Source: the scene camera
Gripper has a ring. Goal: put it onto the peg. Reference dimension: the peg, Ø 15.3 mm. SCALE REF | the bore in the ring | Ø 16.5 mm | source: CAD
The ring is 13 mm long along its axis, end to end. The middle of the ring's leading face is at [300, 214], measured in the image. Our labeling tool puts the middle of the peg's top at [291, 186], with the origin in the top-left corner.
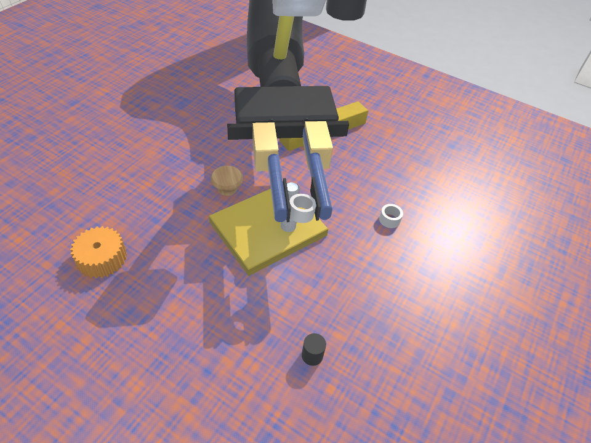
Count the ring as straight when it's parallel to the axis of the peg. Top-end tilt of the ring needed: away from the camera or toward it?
The top end needs tilting 6° toward the camera.
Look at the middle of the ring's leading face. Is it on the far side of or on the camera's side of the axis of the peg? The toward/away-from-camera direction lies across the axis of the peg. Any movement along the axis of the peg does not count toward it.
camera's side
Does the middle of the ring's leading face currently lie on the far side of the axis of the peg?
no
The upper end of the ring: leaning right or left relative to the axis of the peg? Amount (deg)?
4° right
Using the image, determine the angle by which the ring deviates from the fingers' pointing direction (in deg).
85
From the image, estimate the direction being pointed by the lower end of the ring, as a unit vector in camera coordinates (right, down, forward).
[-0.14, 0.71, 0.69]
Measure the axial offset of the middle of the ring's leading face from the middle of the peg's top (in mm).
3
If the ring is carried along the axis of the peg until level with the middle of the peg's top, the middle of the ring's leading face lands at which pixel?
[300, 216]
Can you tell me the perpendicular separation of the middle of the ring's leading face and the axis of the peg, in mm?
36
